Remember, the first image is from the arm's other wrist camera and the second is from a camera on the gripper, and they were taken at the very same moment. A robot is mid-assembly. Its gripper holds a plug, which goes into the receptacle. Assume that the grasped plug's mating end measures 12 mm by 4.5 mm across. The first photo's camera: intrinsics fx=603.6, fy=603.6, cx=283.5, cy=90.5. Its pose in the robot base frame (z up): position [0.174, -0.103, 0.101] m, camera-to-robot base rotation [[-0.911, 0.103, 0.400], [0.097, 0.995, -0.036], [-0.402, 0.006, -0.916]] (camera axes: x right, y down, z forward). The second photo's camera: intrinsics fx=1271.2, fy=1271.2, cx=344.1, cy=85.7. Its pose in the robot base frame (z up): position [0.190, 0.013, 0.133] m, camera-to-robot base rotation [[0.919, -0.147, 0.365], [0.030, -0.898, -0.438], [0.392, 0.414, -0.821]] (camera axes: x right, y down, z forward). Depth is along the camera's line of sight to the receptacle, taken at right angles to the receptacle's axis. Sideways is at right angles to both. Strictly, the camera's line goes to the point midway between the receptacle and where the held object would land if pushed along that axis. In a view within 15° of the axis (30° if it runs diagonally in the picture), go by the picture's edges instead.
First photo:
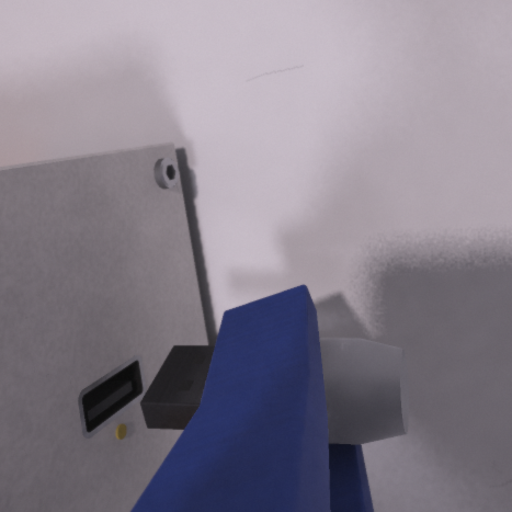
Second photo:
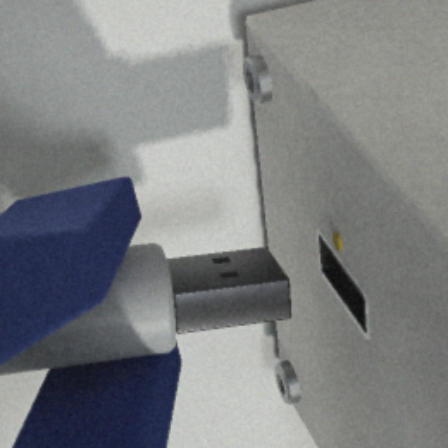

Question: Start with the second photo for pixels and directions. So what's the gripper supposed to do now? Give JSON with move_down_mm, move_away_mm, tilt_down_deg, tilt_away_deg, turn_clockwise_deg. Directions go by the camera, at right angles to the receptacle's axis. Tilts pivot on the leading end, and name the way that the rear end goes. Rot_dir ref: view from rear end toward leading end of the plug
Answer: {"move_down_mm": 2.0, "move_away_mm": -2.5, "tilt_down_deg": 9, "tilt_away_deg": -4, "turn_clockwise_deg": 17}
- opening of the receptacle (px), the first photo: (114, 394)
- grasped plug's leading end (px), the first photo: (160, 384)
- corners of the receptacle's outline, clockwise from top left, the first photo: (80, 396), (138, 358), (143, 392), (86, 434)
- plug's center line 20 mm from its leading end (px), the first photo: (290, 387)
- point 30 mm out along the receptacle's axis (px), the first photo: (300, 394)
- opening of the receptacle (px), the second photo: (342, 282)
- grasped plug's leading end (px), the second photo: (279, 281)
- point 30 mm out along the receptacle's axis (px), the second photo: (63, 367)
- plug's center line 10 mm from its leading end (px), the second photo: (186, 293)
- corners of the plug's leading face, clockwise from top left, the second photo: (267, 245), (289, 277), (292, 319), (269, 284)
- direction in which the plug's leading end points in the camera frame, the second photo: [0.97, -0.09, 0.24]
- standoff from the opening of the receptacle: 5.9 mm
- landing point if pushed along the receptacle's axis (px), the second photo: (330, 265)
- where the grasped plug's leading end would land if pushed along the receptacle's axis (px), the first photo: (128, 384)
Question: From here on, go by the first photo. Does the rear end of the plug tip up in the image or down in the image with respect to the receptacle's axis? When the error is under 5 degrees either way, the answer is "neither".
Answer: neither
